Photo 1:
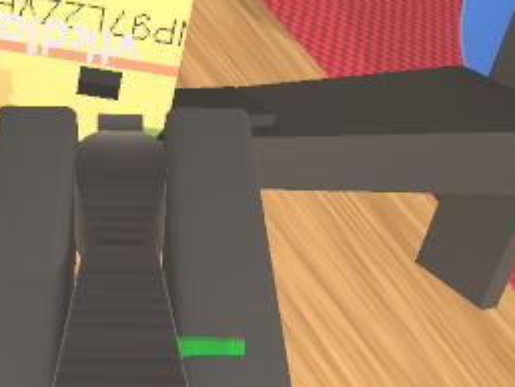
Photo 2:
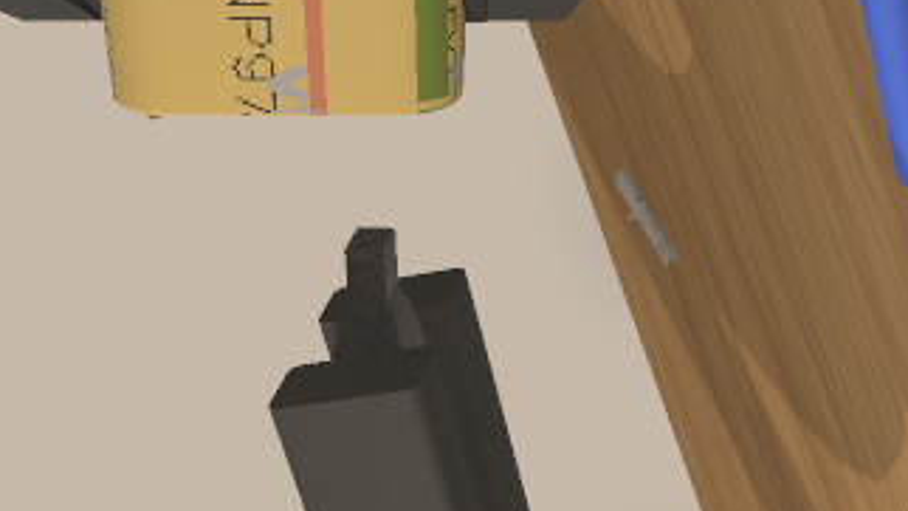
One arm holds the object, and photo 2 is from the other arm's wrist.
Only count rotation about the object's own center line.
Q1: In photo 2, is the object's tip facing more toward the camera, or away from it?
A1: Toward
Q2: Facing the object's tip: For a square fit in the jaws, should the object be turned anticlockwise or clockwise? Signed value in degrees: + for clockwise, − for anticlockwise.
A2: 0
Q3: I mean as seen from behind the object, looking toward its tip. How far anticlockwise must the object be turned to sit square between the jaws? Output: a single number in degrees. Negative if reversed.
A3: 0
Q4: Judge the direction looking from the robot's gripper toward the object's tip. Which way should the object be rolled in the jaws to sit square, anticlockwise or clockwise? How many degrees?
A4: 0°
